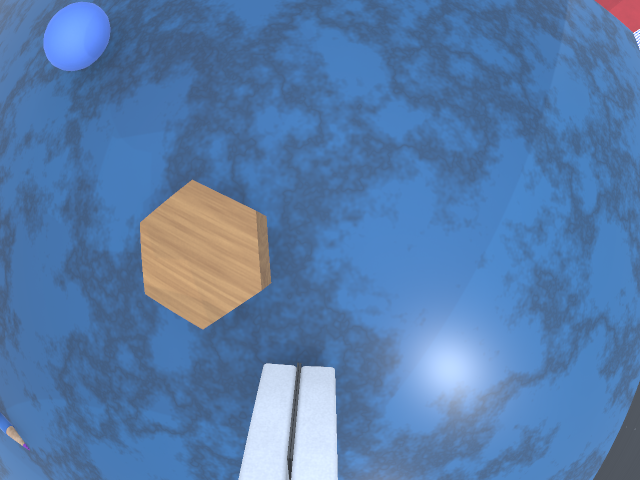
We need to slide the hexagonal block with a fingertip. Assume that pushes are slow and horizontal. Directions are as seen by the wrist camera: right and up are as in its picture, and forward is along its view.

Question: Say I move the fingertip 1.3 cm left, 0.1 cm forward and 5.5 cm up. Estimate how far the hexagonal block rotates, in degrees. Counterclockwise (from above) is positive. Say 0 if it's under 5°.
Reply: 45

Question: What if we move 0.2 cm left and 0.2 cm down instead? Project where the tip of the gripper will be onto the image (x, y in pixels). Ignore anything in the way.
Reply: [294, 382]

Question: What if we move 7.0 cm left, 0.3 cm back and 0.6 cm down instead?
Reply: [138, 377]

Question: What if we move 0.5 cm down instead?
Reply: [299, 390]
